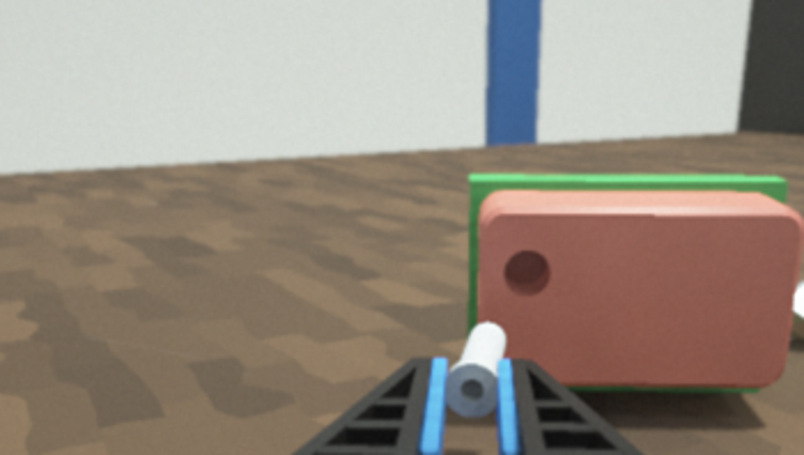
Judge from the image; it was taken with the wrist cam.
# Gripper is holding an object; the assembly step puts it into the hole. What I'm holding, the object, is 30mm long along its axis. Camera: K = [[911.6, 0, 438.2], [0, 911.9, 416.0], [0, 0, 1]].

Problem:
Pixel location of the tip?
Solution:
[487, 341]

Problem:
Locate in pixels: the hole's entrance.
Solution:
[527, 273]

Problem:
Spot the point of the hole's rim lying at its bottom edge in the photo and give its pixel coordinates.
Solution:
[526, 296]

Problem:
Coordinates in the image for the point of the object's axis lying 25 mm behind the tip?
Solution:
[474, 381]

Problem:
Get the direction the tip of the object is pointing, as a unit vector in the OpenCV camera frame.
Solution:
[0.14, -0.36, 0.92]

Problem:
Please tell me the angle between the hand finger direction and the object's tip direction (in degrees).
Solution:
6°

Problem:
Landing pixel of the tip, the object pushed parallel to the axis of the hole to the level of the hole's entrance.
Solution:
[487, 322]

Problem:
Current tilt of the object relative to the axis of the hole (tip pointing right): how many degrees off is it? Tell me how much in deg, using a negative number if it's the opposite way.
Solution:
6

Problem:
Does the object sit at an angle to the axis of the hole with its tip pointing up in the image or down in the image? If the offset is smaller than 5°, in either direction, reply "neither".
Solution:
neither

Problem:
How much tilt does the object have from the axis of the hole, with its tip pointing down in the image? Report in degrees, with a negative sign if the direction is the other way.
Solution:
0

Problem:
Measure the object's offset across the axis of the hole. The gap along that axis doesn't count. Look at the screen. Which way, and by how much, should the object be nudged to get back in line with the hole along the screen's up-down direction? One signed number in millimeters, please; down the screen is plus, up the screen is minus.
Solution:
-11 mm

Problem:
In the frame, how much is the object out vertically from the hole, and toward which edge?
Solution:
11 mm, toward the bottom edge

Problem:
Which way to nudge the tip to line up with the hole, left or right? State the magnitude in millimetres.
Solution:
Right, 8 mm

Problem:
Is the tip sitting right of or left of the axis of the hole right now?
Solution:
Left

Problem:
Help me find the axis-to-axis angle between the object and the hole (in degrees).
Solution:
6°
